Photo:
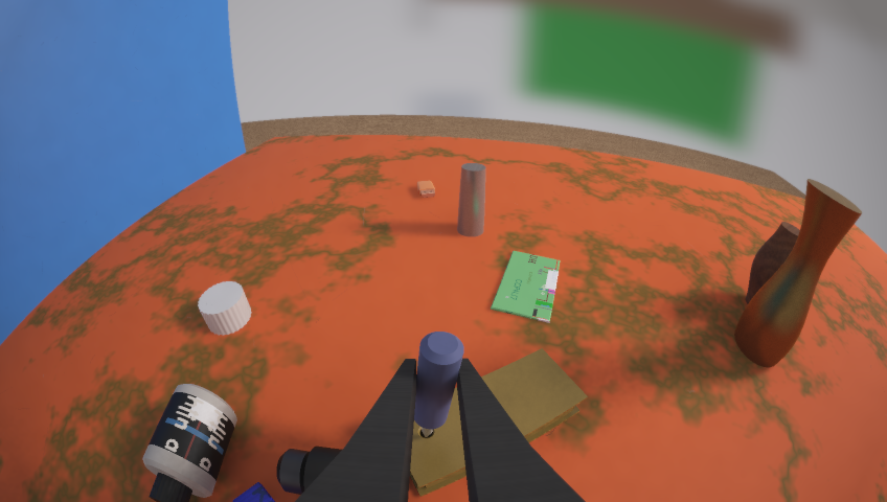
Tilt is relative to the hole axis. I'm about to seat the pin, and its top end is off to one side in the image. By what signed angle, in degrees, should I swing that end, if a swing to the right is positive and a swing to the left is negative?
-6°
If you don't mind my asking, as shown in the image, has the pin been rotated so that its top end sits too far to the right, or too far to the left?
Its top end sits 6° too far to the right.
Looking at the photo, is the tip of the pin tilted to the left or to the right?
To the left.
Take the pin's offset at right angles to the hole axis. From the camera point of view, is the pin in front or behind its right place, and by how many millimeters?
In front, 2.6 mm
